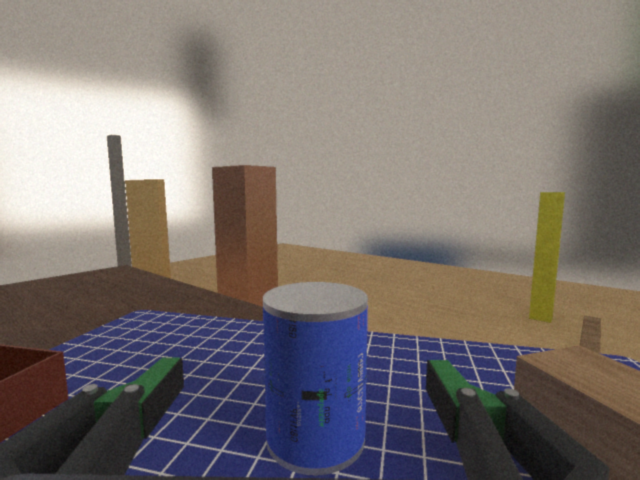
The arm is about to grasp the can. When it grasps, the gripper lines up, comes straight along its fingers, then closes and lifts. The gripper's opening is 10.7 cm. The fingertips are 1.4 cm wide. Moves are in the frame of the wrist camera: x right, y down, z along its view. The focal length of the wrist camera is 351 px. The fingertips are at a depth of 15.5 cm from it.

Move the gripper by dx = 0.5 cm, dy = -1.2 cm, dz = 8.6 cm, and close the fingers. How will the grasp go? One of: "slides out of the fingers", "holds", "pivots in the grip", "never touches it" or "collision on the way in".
holds
